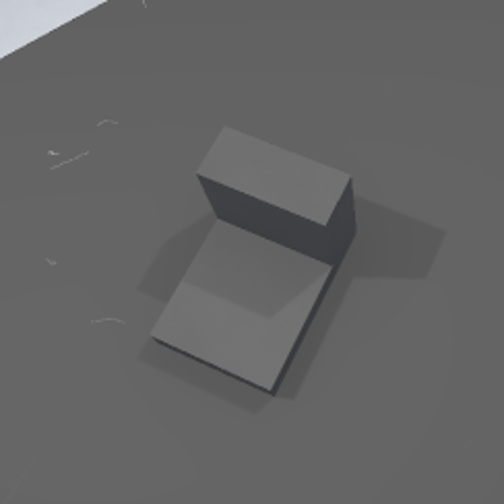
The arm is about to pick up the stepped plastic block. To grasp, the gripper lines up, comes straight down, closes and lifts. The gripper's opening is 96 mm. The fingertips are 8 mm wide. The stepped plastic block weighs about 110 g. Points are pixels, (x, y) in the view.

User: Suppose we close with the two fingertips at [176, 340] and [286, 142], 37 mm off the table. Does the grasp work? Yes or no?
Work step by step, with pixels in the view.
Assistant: Way in: clear.
The fingers overlap it by 19 mm from their tips.
Width at the pads: 23 mm
Once gripped, the pads press on it head-on.
Weight: about 110 g
Center of mass: [268, 240], 17 mm horizontally from the middle of where it's gripped
The pads can hold that.
Answer: Yes
